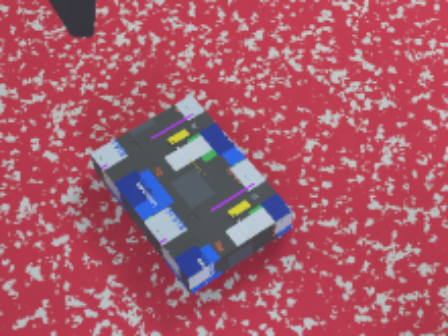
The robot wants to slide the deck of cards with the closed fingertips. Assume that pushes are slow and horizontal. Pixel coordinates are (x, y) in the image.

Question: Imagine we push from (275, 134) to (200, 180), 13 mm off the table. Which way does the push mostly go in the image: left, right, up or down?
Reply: left

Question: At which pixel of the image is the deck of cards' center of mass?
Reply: (191, 191)

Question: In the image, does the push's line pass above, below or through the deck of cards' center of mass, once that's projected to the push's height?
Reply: Through it

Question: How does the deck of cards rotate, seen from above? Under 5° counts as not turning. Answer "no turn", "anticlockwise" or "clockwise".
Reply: no turn
